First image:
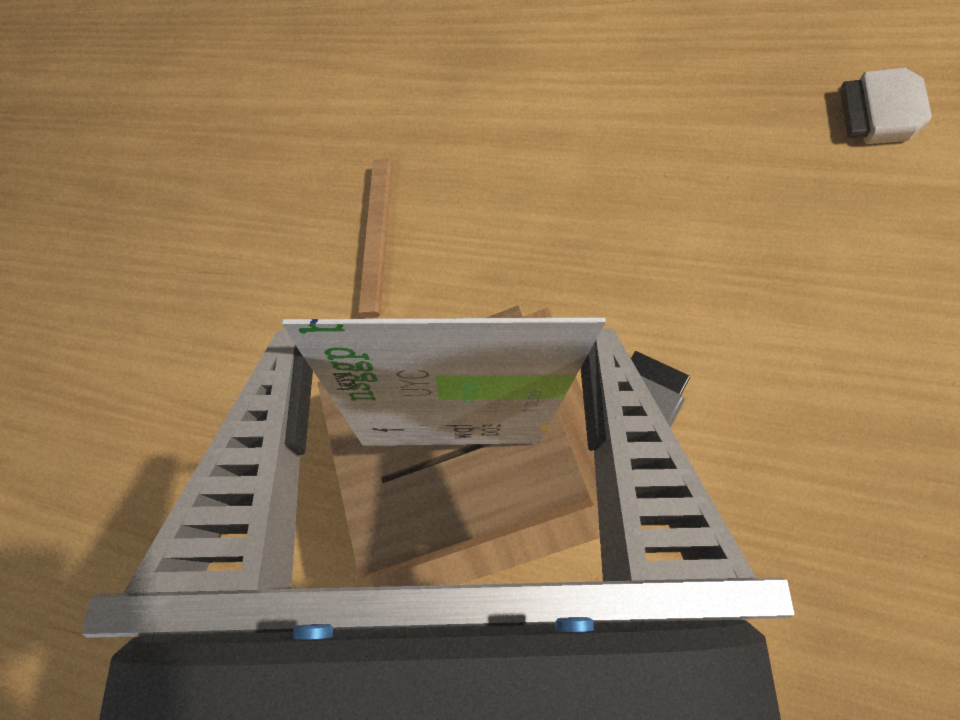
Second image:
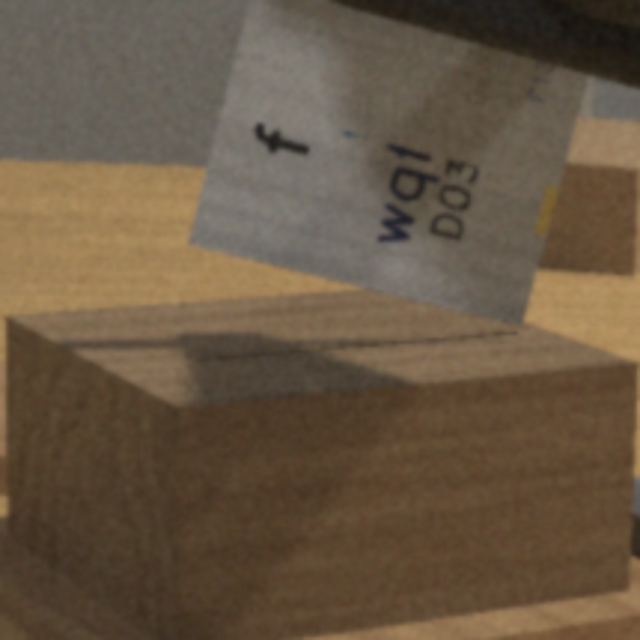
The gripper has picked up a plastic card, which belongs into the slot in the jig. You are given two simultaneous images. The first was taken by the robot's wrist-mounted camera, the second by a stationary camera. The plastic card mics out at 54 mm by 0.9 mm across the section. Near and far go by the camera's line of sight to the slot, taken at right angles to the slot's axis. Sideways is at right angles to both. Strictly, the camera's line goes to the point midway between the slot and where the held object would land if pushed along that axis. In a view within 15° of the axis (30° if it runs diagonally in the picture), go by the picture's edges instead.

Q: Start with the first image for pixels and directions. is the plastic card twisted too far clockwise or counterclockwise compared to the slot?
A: clockwise

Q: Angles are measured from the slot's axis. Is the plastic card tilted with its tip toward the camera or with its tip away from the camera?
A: It's tilted 10.0° with its tip away from the camera.

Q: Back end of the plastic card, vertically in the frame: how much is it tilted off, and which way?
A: 11.1°, up

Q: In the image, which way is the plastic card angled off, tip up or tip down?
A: Tip down

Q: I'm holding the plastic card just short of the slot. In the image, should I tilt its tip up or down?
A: Up

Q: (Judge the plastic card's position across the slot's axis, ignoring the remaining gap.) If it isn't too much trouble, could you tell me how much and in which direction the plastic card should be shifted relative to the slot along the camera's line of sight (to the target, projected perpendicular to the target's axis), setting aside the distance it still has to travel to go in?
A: 1 mm toward the camera

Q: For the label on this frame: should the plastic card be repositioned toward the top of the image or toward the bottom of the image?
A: Bottom
